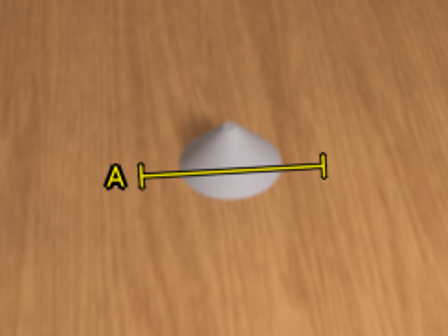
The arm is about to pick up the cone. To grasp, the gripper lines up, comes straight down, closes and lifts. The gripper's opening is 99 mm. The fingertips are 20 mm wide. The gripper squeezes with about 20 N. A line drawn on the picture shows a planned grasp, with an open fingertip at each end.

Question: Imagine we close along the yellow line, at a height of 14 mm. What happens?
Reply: It slips out as the fingers close.
